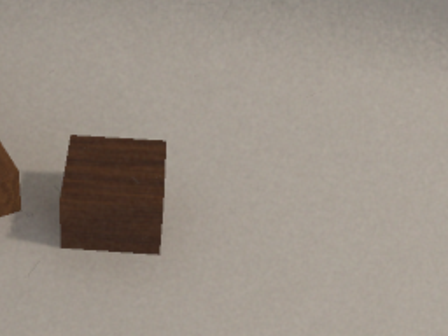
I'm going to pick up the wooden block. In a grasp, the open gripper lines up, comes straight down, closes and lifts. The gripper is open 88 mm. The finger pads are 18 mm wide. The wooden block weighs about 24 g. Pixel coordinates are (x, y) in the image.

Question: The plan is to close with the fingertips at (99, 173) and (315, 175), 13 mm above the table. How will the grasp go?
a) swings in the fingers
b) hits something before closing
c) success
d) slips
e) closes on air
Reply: b
